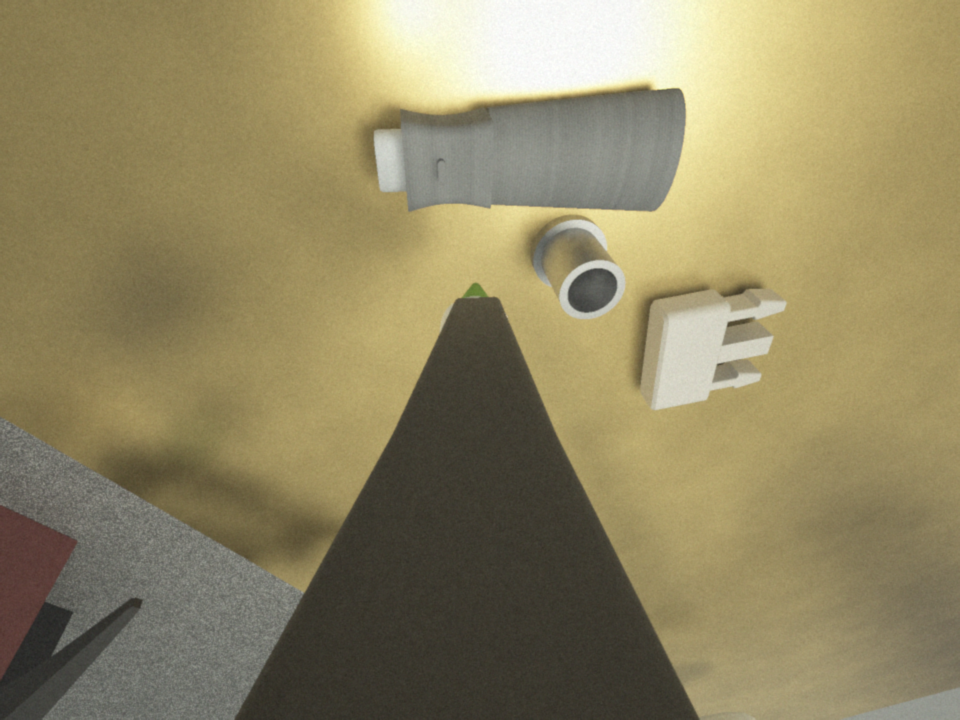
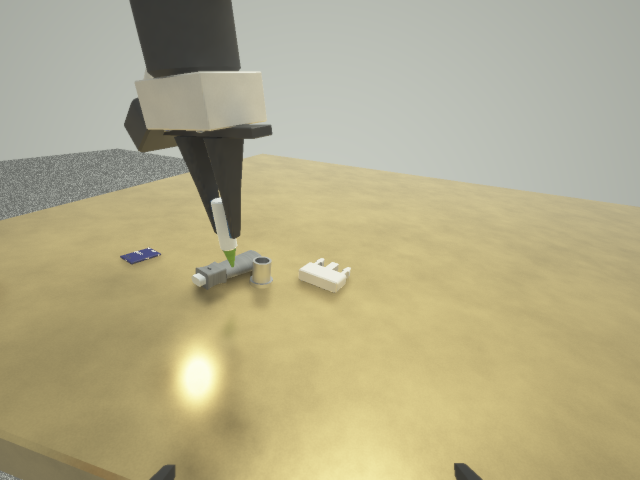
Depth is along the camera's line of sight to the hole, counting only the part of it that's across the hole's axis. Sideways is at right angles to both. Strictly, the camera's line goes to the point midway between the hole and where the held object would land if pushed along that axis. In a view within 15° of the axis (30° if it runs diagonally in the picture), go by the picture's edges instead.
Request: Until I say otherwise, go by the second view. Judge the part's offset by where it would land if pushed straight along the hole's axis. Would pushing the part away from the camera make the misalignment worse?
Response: No
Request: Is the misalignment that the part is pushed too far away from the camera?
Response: No
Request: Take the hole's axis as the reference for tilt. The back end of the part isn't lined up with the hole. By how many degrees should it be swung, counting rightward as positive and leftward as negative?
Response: +9.8°
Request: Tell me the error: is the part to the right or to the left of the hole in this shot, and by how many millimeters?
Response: To the left, 23 millimeters
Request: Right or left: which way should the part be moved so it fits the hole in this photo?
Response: right
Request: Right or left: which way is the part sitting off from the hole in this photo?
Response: left
